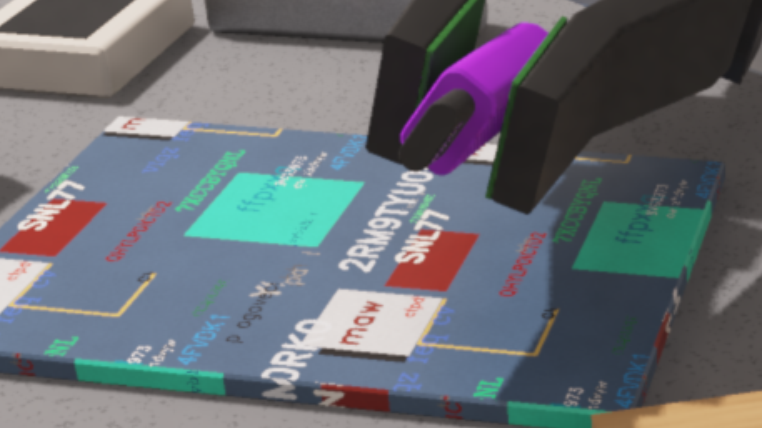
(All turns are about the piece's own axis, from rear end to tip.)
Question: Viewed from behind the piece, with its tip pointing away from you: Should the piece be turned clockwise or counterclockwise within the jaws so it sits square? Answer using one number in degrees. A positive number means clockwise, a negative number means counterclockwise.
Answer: +18.5
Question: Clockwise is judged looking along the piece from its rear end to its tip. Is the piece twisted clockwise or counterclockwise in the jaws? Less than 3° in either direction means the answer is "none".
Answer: Counterclockwise
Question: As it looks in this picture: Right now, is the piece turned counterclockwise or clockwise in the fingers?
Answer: Clockwise
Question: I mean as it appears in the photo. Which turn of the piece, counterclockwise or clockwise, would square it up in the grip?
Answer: Counterclockwise
